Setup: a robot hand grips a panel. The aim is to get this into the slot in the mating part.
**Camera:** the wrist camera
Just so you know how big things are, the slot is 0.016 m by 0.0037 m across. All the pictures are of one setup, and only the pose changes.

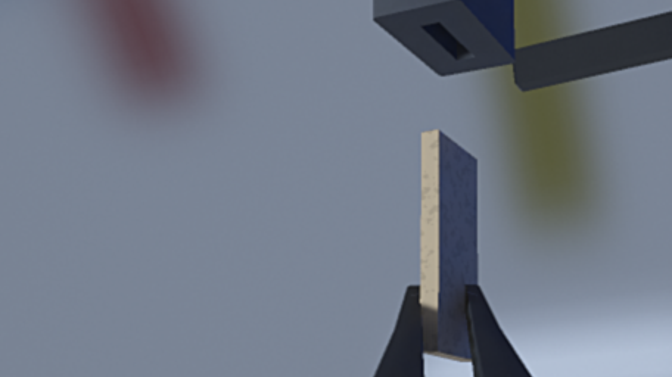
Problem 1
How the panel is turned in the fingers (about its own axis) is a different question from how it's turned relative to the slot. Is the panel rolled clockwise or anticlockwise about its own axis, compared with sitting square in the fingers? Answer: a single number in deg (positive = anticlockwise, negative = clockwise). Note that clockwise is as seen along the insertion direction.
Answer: 29
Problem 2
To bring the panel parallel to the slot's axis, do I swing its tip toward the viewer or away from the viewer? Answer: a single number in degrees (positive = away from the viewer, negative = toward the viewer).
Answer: -4
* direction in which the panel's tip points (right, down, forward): [0.00, -0.98, 0.20]

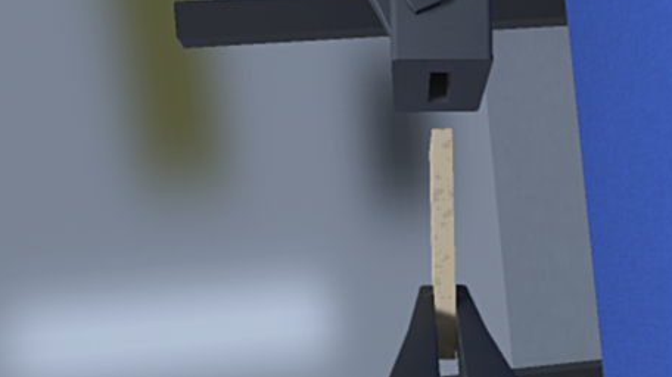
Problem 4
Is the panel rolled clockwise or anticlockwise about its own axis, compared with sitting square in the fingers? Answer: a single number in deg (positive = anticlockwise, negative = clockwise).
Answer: 0
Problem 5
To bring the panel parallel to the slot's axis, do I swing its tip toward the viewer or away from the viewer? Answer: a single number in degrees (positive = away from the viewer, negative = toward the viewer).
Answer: 0
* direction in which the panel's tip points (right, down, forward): [-0.02, -1.00, 0.07]

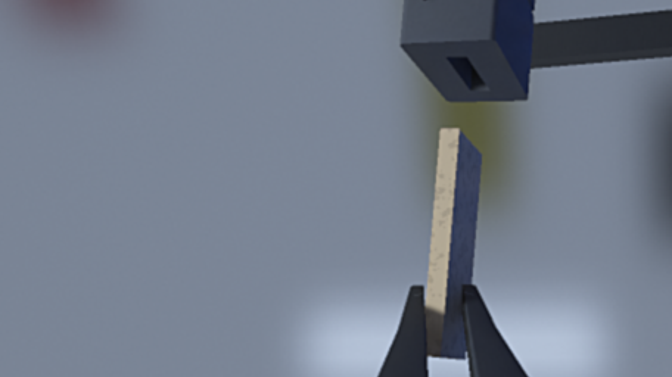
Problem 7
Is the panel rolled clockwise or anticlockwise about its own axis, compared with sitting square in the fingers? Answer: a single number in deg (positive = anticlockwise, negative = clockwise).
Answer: 19
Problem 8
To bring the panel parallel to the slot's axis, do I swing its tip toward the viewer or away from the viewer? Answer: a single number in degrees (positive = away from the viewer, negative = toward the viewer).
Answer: 0
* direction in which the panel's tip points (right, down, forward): [0.08, -0.99, 0.09]

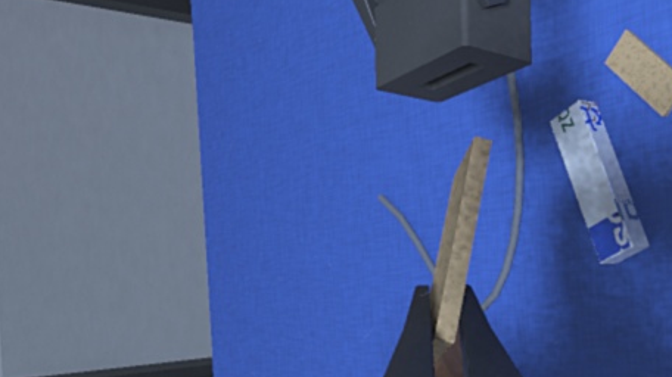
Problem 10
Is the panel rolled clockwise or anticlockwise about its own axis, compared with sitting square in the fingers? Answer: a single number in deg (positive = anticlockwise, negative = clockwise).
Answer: -11
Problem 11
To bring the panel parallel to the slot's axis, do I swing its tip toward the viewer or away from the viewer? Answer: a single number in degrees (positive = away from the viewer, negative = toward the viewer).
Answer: -18
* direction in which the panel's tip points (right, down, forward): [0.18, -0.91, 0.37]

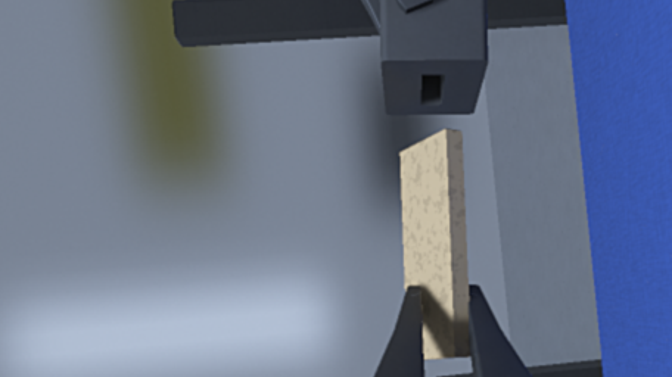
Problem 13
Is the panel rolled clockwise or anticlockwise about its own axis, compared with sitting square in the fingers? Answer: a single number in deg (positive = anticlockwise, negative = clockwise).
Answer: -29
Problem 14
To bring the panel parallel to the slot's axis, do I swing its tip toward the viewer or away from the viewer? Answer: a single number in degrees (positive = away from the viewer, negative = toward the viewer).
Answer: -2
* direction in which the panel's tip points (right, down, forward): [-0.04, -0.99, 0.10]

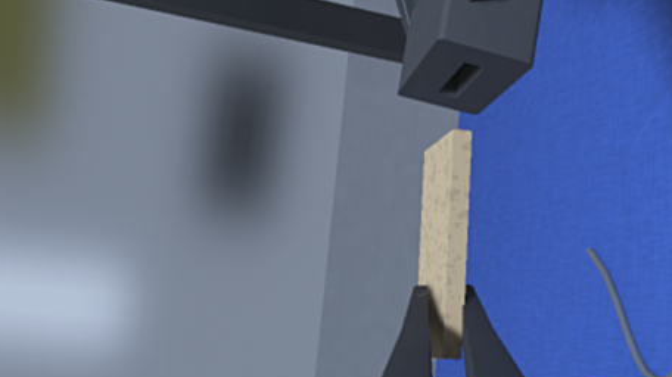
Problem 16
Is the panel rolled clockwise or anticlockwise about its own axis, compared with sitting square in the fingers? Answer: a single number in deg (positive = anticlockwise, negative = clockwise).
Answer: -16
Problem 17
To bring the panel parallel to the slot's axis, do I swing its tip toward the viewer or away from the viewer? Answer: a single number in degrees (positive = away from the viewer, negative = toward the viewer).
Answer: 2
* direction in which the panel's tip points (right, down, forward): [0.05, -0.99, 0.09]

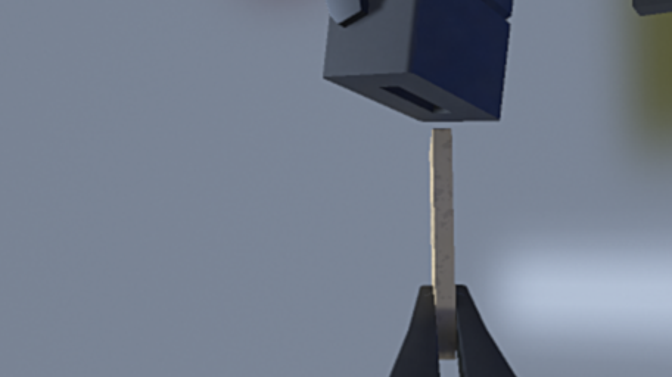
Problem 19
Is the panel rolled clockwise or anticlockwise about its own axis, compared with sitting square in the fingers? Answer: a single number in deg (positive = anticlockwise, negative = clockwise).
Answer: 0
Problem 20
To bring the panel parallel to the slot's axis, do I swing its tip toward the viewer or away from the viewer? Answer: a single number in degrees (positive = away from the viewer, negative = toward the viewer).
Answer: -4
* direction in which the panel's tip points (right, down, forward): [-0.02, -1.00, 0.07]

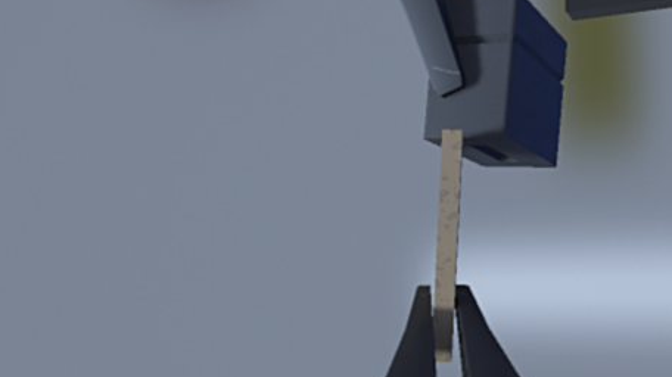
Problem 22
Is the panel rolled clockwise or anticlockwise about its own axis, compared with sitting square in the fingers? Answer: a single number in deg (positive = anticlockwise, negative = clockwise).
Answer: 4
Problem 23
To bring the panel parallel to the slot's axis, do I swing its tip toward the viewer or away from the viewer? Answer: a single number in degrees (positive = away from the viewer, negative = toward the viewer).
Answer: -1
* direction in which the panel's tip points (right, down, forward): [0.05, -1.00, 0.02]
